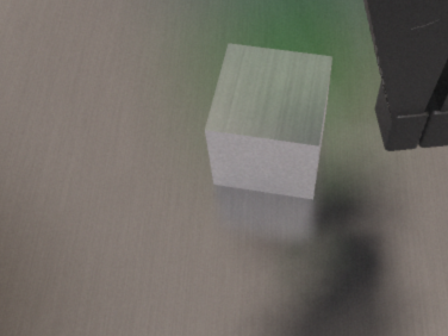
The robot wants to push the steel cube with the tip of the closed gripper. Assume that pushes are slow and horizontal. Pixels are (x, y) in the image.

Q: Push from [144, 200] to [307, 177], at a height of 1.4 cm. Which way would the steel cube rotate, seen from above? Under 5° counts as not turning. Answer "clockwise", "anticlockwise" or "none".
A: anticlockwise
